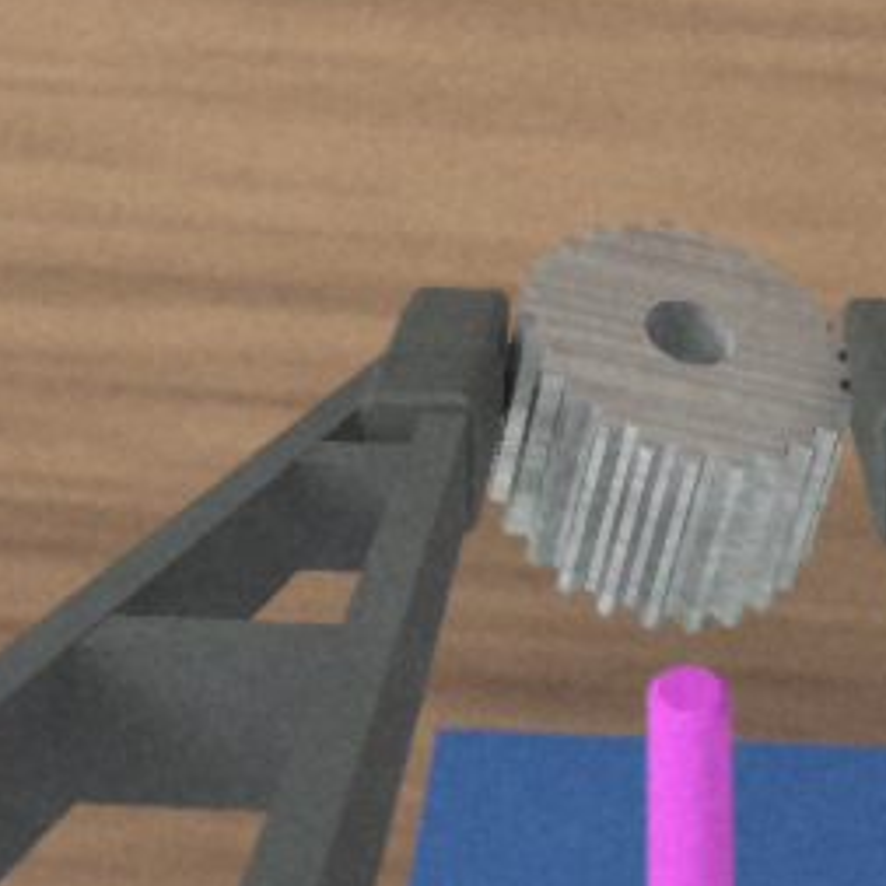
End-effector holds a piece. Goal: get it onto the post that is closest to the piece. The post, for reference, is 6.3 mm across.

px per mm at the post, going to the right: 13.1
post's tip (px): (689, 689)
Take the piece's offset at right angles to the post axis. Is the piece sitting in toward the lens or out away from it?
out
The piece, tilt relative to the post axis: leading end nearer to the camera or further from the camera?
further
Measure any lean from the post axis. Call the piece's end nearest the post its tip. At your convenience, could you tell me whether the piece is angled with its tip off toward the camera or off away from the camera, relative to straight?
Away
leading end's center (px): (647, 484)
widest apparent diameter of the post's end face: 64 px
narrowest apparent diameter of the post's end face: 46 px
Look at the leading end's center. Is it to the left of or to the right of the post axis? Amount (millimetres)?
3.1 mm left
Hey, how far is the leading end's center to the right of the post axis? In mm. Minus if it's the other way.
-3.1
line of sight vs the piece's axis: 47 degrees
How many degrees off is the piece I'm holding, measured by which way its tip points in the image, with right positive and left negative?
-13°
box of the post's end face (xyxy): [657, 666, 721, 713]
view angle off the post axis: 51 degrees
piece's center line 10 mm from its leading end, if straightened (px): (646, 360)
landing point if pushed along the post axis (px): (649, 681)
